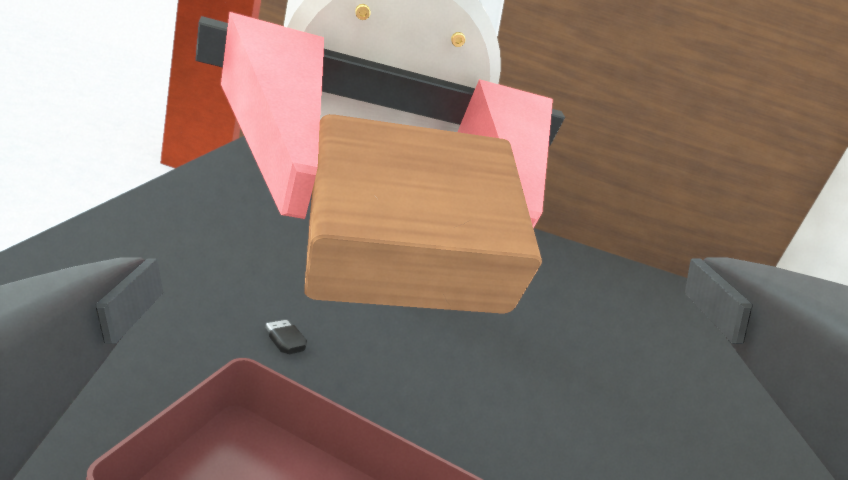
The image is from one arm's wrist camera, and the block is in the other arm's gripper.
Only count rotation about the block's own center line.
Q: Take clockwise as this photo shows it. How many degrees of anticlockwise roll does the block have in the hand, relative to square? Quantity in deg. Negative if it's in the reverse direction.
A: 6

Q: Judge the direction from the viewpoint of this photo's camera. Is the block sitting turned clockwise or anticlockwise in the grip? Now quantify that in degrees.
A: Anticlockwise, 6°

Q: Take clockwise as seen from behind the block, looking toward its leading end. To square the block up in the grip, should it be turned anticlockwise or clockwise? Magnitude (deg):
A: Anticlockwise, 6°

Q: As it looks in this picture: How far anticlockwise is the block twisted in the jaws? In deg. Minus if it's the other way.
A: 6
